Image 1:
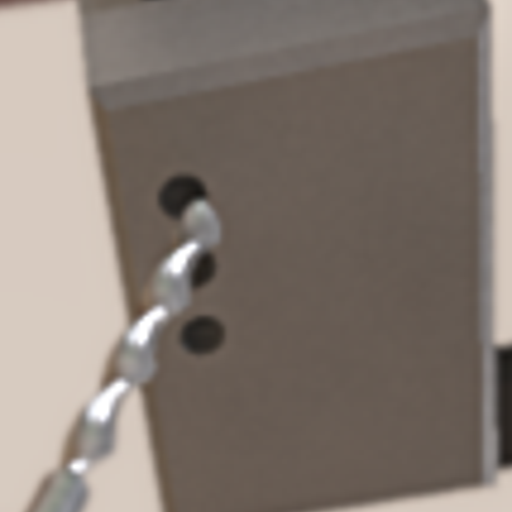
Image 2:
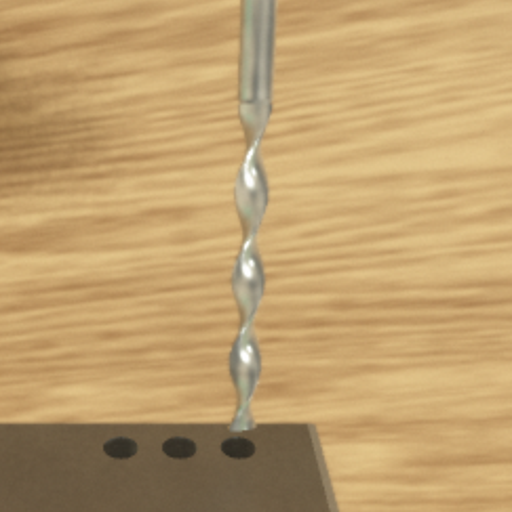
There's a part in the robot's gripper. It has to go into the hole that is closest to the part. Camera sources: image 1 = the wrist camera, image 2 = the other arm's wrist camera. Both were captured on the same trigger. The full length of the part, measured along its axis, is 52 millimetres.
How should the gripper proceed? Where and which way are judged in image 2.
Tilt the part's back end 4 degrees right and 21 degrees toward the camera, pivoting on its leading end. Move the part 1 mm away from the camera. Then slide it straight in.
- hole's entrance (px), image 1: (182, 196)
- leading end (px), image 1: (206, 218)
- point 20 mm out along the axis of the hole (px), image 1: (211, 360)
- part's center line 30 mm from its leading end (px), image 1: (58, 506)
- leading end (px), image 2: (242, 428)
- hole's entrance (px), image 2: (238, 447)
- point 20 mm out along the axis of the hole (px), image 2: (257, 260)
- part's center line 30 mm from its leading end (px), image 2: (255, 82)
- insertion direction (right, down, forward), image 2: [0.00, 0.78, 0.62]
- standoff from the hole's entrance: 3 mm
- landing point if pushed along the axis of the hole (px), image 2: (239, 456)
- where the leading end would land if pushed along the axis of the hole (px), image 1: (201, 193)
